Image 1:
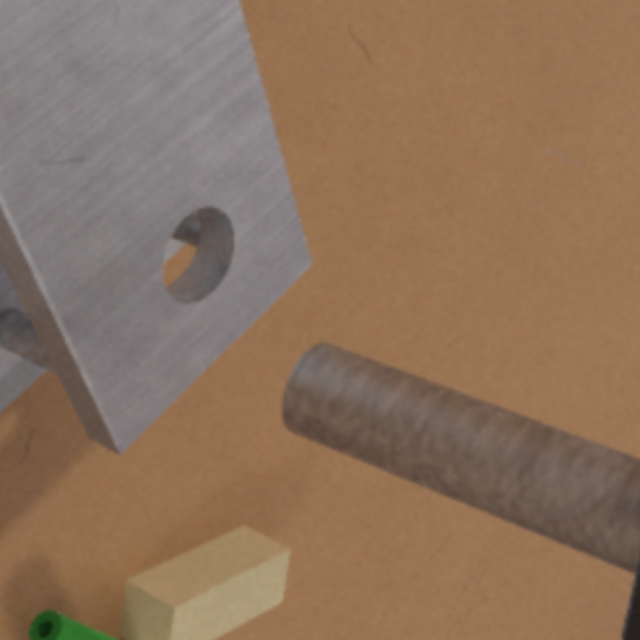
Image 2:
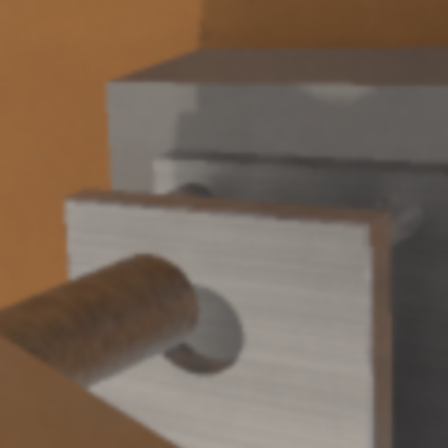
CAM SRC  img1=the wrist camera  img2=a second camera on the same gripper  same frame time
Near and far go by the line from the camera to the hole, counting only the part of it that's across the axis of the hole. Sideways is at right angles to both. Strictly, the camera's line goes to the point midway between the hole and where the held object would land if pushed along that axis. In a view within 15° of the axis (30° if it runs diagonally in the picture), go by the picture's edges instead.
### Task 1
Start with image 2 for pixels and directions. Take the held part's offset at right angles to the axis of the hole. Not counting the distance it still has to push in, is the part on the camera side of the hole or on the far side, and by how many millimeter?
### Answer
On the camera side, 9.0 mm.

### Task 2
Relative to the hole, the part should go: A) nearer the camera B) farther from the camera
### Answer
B

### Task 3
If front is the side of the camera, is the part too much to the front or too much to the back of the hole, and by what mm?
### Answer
Too much to the front, 9.0 mm.

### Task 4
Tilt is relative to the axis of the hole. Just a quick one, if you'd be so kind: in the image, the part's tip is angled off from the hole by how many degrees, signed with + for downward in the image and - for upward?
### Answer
+3°

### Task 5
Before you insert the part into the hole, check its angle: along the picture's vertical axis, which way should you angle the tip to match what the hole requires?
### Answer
Up

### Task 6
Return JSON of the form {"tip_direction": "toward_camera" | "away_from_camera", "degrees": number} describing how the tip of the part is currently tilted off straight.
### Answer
{"tip_direction": "toward_camera", "degrees": 2}

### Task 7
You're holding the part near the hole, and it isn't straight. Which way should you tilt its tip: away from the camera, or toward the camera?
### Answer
away

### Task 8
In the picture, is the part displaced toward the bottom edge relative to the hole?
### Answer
No
